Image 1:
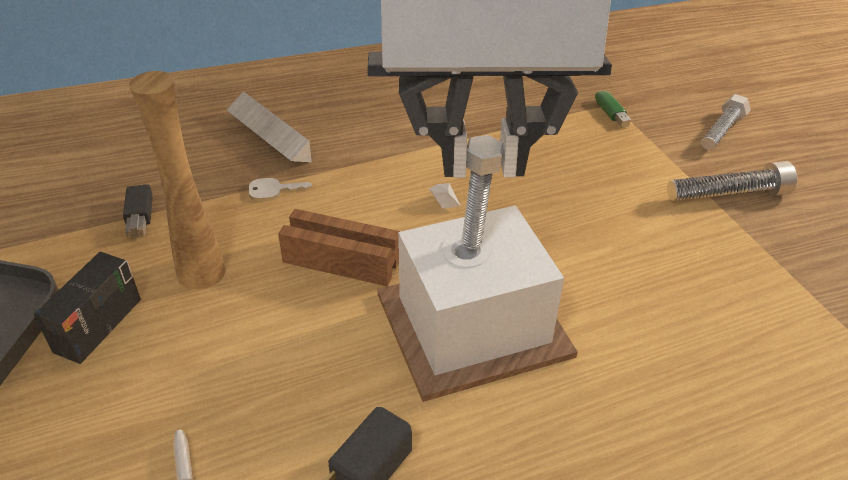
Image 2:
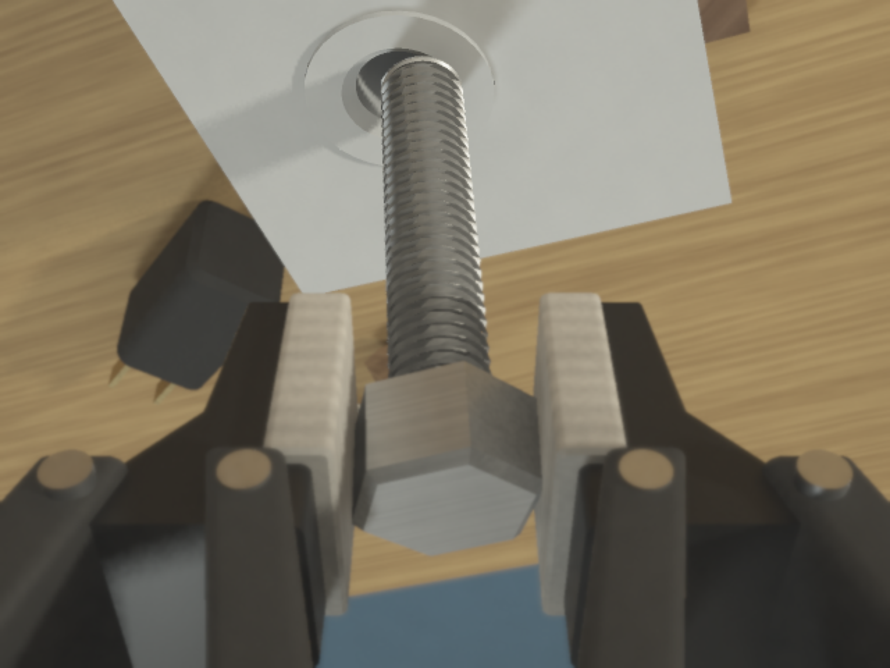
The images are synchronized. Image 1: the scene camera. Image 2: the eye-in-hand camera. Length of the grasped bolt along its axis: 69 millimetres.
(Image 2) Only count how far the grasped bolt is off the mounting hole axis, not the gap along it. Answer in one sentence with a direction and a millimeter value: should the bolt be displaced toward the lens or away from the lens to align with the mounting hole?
It should be displaced 3.6 mm away from the lens.

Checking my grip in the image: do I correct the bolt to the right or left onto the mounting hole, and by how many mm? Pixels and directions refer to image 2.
Left, 3.1 mm

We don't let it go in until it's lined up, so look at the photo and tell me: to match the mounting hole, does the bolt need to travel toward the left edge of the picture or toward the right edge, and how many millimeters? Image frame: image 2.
Toward the left edge, 3.1 mm

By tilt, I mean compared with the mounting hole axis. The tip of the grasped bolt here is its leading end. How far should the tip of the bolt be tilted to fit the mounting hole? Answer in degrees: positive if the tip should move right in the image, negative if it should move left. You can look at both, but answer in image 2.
+3°

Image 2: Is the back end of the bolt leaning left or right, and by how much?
Right, 3°

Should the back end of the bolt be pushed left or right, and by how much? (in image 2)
Left, 3°
